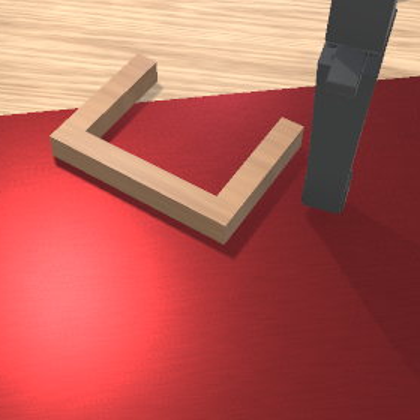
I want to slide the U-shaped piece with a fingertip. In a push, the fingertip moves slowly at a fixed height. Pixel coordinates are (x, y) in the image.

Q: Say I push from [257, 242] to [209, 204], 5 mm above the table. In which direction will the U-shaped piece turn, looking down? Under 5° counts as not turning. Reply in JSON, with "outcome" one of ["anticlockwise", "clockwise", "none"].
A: {"outcome": "none"}
